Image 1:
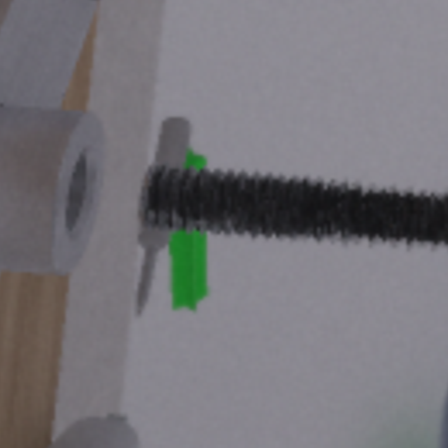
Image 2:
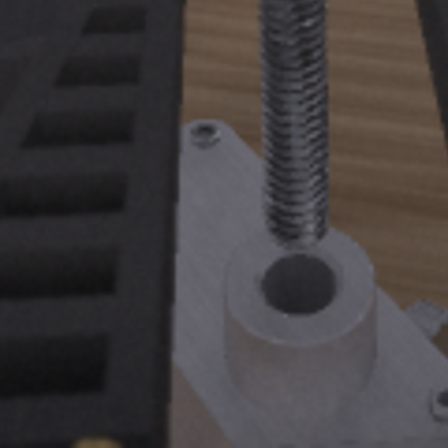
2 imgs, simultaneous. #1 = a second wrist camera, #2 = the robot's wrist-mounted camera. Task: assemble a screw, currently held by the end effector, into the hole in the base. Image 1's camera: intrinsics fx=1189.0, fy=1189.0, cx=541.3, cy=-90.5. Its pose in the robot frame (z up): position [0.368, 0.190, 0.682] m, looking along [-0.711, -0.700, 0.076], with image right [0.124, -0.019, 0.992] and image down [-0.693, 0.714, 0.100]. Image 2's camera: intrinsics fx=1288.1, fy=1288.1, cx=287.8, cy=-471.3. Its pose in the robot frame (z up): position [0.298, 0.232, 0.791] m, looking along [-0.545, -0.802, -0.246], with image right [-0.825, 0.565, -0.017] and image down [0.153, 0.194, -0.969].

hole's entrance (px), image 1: (81, 192)
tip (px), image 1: (147, 195)
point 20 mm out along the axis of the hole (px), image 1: (221, 203)
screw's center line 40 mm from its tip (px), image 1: (420, 218)
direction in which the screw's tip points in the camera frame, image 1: [-0.99, -0.10, -0.08]
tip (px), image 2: (296, 225)
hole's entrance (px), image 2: (299, 278)
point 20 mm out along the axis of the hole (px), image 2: (297, 166)
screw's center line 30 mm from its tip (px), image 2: (293, 51)
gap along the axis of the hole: 9.3 mm
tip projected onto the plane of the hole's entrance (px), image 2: (297, 277)
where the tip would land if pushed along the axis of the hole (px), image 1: (82, 190)

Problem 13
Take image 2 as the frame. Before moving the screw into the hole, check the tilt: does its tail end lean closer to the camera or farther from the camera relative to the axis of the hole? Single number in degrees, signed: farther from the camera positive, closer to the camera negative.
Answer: 0

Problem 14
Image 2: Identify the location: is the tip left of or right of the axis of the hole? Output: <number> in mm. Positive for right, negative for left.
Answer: -0.2
